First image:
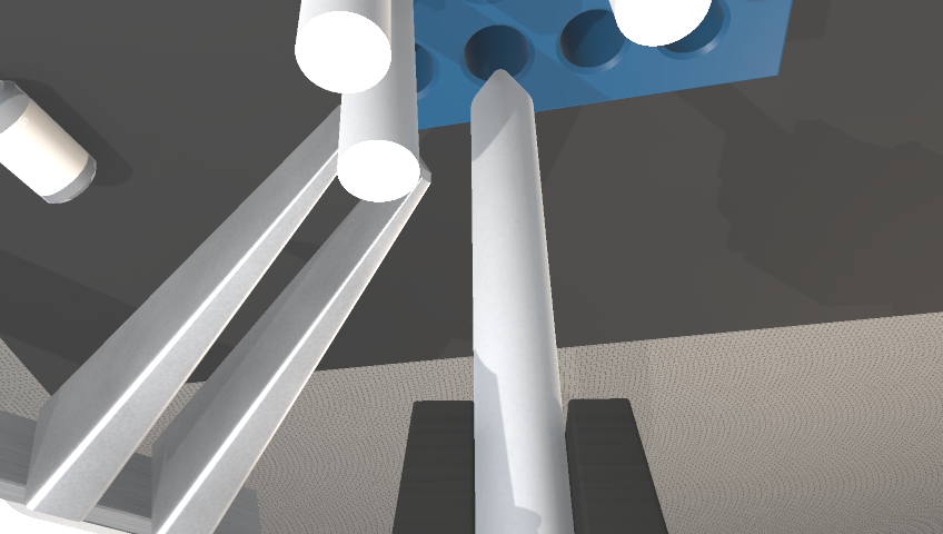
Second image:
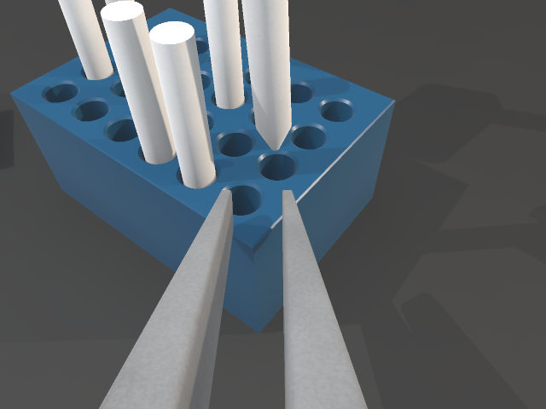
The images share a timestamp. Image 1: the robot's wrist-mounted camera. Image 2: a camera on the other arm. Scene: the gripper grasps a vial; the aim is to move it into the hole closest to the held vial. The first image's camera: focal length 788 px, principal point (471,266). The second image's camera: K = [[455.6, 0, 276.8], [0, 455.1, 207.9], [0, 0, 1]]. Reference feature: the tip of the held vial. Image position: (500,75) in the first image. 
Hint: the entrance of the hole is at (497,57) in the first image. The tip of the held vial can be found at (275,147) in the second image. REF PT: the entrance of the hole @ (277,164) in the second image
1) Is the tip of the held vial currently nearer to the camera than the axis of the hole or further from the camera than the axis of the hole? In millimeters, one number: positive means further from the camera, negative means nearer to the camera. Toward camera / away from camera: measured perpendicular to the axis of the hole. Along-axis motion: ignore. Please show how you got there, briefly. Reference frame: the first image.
The first image: leading end at (500,75), hole at (497,57)
The second image: leading end at (275,147), hole at (277,164)
Let g be the gap along the axis, d the offset away from the first image's camera, and s the offset to the right in the first image
s ≈ 0.1 mm
In the first image it looks 4.0 mm out along the axis: 0.56 g + 0.83 d = 4.0
In the second image it looks 6.6 mm out along the axis: 0.71 g - 0.41 d + 0.57 s = 6.6
Solving: g = 8.6 mm, d = -1.0 mm
So: -1.0
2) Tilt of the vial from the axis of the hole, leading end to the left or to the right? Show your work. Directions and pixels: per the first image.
Leading end at (500,75)
50 mm back along its center line: (509,242)
If it were straight, that would be at (527,241)
The difference has a component of 17.7 px to the left
At about 5.65 px/mm, that's 17.7 / 5.65 = 3.1 mm
Its rear end leans asin(3.1 / 50) = 4° that way, so its leading end points to the right
So: Right
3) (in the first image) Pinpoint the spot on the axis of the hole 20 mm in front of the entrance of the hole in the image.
(505,111)
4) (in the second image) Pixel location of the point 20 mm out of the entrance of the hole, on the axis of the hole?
(277,125)
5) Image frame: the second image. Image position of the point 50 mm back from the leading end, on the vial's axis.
(266,27)
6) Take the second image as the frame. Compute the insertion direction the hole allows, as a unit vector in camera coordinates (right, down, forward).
[0.00, 0.64, 0.77]
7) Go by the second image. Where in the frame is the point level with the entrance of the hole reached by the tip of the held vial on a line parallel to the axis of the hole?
(275,163)
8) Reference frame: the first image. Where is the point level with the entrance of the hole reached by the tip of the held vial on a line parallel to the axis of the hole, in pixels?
(496,53)
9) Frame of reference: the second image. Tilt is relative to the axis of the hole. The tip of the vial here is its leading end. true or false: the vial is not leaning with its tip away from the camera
false
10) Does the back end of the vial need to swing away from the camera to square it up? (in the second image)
Yes
